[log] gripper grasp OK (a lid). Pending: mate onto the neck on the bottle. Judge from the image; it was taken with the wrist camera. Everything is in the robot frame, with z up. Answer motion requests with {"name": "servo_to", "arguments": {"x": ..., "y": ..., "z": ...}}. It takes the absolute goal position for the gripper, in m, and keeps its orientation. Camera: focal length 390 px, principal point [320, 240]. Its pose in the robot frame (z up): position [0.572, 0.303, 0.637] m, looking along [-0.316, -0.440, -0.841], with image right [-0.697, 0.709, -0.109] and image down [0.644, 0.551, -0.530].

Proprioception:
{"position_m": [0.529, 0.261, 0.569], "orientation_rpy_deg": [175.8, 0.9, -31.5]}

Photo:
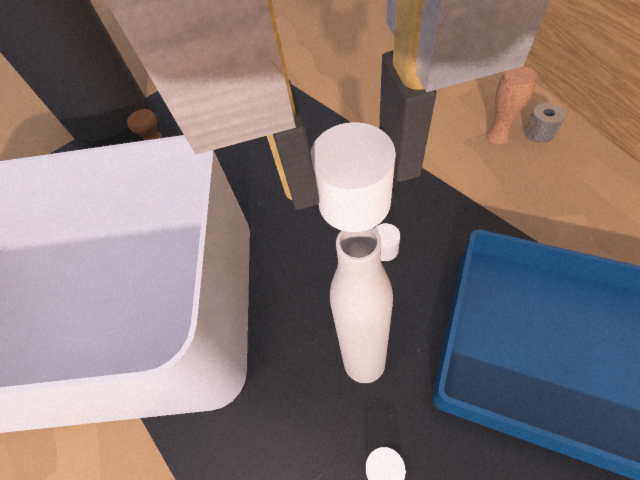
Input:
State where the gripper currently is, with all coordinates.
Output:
[0.529, 0.261, 0.569]
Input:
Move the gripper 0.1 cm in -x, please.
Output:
{"name": "servo_to", "arguments": {"x": 0.528, "y": 0.261, "z": 0.569}}
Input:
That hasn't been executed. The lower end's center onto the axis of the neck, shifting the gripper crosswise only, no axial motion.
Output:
{"name": "servo_to", "arguments": {"x": 0.529, "y": 0.261, "z": 0.569}}
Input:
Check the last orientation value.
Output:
[175.8, 0.9, -31.5]
